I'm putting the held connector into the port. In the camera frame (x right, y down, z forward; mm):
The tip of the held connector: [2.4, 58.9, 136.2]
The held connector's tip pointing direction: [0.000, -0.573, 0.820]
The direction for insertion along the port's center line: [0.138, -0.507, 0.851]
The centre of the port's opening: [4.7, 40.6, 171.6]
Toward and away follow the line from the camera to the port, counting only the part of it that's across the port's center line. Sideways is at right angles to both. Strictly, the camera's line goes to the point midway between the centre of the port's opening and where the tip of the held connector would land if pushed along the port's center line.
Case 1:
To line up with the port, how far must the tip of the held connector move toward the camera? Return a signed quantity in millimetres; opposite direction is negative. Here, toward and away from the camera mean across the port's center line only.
-2.7
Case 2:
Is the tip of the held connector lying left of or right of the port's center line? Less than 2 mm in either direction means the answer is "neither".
right
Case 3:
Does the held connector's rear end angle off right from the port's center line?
yes
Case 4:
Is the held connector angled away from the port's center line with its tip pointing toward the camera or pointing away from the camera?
toward
